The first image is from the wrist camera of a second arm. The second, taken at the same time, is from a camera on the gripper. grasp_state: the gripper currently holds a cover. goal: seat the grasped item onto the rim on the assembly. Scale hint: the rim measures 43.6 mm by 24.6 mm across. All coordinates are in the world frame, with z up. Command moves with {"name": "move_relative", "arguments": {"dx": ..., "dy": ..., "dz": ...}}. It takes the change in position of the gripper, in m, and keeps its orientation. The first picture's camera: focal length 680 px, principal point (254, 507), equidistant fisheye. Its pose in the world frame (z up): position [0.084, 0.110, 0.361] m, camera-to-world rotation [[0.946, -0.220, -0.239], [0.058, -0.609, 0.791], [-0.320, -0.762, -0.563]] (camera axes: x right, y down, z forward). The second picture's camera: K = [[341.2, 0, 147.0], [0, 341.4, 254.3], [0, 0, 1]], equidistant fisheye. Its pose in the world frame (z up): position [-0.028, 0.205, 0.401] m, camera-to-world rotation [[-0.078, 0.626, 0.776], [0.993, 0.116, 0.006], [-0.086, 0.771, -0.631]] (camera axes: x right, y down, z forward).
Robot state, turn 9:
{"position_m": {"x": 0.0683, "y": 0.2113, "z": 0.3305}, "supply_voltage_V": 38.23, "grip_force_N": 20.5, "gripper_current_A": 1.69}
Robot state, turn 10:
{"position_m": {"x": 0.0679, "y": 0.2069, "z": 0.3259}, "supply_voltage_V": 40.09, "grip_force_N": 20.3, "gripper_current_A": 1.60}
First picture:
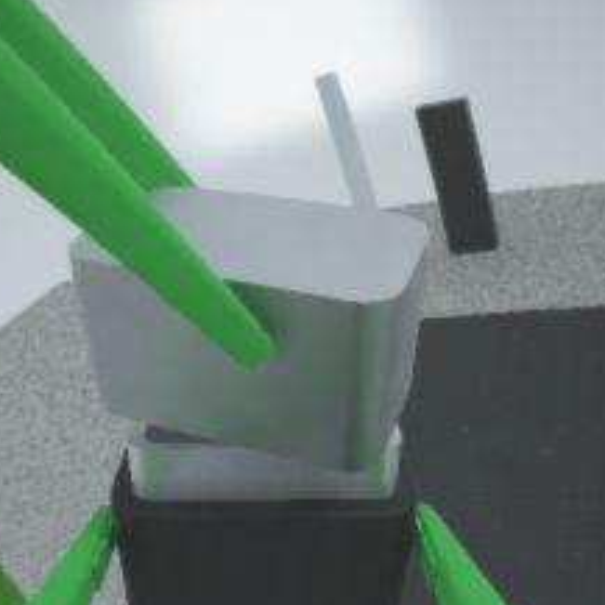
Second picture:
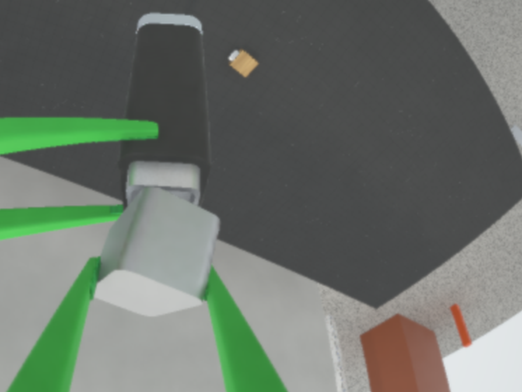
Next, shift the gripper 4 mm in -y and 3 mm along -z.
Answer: {"name": "move_relative", "arguments": {"dx": 0.0000, "dy": -0.0040, "dz": -0.0030}}
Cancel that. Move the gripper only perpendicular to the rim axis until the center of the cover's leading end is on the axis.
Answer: {"name": "move_relative", "arguments": {"dx": 0.0012, "dy": 0.0008, "dz": -0.0004}}
